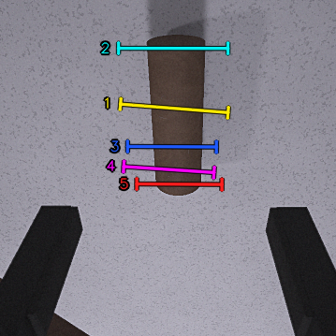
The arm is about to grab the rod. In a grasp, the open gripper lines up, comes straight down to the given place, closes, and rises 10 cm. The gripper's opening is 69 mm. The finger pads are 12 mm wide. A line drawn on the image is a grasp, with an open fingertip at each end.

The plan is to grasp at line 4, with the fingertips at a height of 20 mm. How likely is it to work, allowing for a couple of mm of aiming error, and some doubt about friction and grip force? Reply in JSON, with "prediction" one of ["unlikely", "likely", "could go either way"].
{"prediction": "likely"}
